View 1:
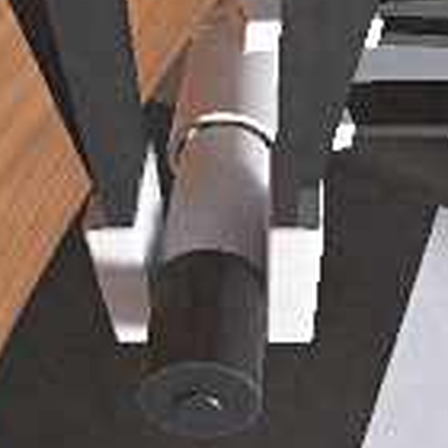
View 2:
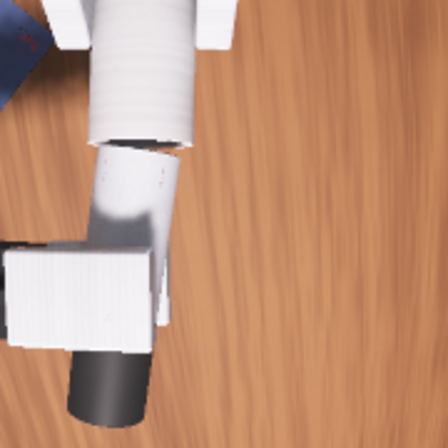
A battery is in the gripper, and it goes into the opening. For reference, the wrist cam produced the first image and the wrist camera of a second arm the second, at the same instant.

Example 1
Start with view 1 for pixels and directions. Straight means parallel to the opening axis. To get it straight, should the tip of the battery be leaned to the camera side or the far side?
Lean it 7° to the camera side.

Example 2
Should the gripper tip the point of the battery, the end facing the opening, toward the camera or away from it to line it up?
Toward the camera
